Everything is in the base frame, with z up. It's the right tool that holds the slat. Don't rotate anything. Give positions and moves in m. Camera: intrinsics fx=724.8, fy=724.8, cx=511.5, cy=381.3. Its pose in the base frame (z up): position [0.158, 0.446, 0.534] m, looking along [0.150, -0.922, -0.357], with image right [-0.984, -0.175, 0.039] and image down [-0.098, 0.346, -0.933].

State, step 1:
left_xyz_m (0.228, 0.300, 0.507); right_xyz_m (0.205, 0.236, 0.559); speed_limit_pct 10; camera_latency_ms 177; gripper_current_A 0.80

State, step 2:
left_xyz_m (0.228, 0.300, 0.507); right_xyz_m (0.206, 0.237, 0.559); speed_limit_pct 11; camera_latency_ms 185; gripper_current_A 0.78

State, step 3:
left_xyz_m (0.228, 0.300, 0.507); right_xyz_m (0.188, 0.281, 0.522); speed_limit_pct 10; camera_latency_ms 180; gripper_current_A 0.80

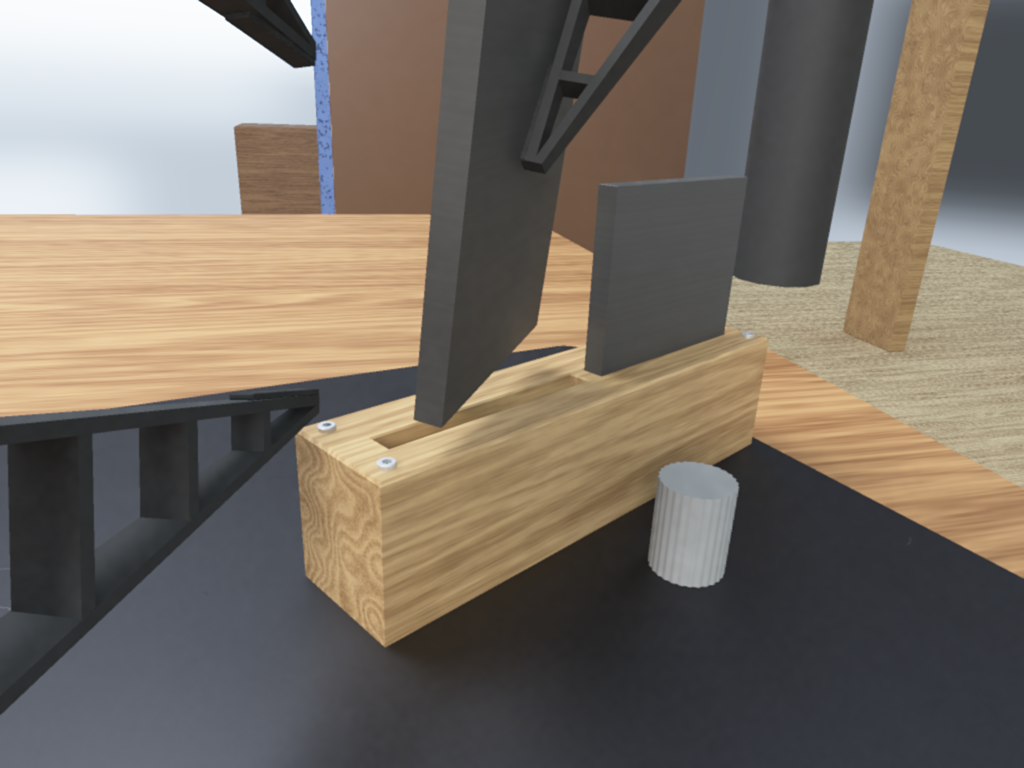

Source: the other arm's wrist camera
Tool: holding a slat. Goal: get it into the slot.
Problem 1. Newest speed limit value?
10%

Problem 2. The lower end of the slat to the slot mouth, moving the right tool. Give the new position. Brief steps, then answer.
Now at (0.188, 0.281, 0.522)
Move by (-0.002, 0.000, -0.011)
x: 0.188 - 0.002 = 0.186
y: 0.281 + 0.000 = 0.281
z: 0.522 - 0.011 = 0.511
Answer: (0.186, 0.281, 0.511)
